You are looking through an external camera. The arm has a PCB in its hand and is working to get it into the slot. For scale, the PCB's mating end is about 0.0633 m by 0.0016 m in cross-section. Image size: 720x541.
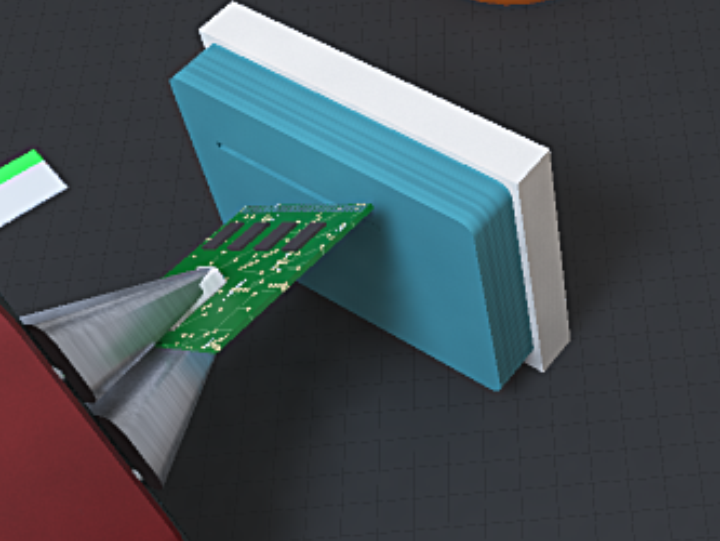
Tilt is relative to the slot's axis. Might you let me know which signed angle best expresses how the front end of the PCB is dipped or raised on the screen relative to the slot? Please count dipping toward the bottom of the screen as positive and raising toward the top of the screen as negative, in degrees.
+3°
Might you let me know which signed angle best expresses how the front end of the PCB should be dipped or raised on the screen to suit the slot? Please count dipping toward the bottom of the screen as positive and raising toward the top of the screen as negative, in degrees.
-3°
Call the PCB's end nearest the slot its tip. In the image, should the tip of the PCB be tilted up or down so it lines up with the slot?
up
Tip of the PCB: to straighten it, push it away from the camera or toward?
Toward
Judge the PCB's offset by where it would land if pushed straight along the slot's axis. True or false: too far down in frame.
True
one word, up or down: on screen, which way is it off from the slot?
down
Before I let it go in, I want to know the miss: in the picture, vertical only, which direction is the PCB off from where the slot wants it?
Down
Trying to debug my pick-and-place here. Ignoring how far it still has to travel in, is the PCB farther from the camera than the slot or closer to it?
Closer
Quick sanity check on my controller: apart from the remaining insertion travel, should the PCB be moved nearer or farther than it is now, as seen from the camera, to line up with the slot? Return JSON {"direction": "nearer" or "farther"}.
{"direction": "farther"}
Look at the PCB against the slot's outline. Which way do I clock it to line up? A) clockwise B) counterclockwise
A
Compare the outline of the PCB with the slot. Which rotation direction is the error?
Counterclockwise
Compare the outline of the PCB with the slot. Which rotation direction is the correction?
Clockwise
